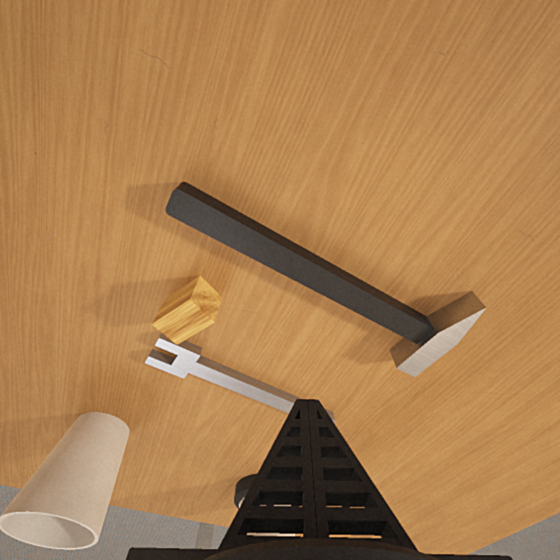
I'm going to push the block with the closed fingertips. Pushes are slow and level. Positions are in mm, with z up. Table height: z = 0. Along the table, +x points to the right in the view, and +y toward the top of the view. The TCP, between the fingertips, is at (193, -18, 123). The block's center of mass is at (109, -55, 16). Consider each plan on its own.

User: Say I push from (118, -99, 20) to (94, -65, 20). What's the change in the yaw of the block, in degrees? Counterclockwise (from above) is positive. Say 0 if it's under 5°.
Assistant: -33

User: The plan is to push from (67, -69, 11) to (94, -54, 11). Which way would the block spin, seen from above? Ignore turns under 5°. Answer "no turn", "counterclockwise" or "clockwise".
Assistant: clockwise

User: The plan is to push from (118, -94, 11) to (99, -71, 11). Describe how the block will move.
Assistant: It slides, and turns clockwise by about 20° (seen from above).
